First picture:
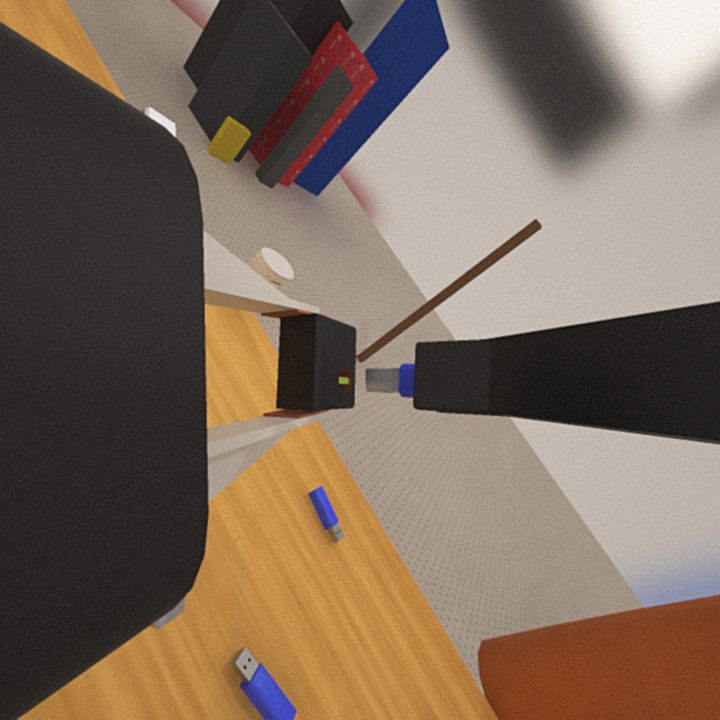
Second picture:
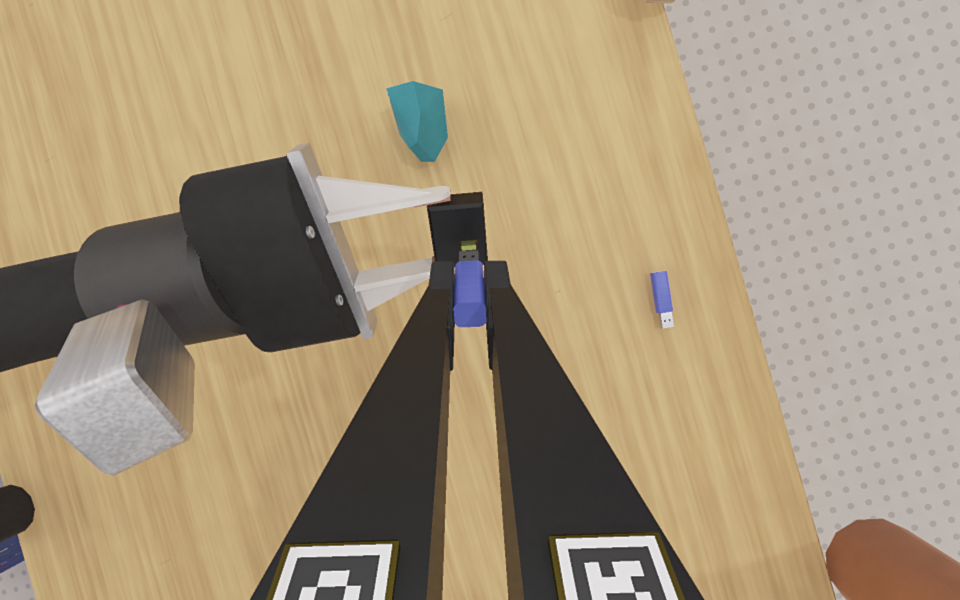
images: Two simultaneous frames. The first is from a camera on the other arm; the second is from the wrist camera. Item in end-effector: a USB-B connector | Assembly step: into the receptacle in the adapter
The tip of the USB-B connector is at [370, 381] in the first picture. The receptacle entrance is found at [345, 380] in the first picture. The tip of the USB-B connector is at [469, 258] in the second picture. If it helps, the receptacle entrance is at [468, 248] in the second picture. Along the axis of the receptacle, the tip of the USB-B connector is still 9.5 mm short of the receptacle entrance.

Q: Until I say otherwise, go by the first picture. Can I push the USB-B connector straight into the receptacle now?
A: Yes. It's lined up and straight, so push it straight in.
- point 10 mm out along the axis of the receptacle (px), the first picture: [371, 380]
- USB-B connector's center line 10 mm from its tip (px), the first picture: [399, 381]
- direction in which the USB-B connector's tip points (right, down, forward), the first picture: [-0.88, 0.03, 0.48]
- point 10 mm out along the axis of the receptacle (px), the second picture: [468, 258]
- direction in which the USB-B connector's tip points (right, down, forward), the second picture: [-0.03, -0.53, 0.85]
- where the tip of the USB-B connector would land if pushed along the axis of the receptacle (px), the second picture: [469, 248]
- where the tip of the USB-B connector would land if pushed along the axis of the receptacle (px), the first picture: [345, 380]
